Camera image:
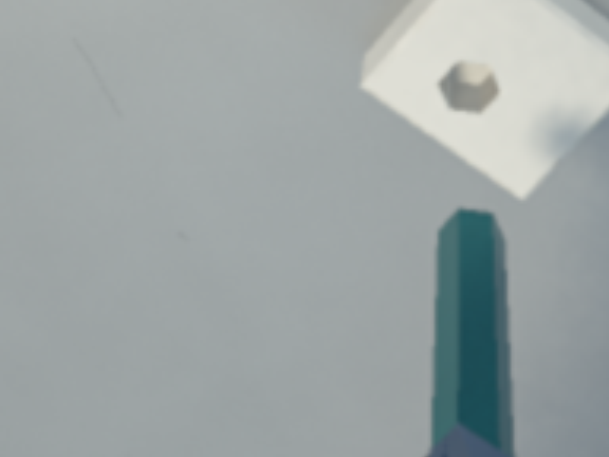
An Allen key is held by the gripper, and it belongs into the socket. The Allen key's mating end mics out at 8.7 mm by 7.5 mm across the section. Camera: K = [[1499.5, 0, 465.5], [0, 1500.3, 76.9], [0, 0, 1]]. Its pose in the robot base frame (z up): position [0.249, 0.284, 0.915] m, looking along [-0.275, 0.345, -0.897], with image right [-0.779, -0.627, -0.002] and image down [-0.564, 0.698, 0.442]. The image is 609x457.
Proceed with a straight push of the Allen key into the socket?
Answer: Yes. It's lined up and straight, so slide it straight in.
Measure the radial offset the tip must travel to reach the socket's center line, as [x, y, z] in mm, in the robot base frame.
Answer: [0.1, 0.3, 0.0]
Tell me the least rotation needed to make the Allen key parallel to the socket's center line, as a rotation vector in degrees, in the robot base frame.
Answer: [0, 0, 0]
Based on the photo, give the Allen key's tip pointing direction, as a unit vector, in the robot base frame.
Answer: [0.00, 0.00, -1.00]
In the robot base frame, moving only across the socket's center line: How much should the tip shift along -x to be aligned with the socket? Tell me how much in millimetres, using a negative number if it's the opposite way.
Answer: -0.1
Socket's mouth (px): [469, 88]
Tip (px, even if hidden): [471, 233]
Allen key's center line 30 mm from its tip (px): [472, 381]
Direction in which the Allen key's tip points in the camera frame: [0.00, -0.45, 0.90]
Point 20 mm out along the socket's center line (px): [469, 153]
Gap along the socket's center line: 40.9 mm
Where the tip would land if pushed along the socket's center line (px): [471, 88]
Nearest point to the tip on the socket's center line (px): [469, 234]
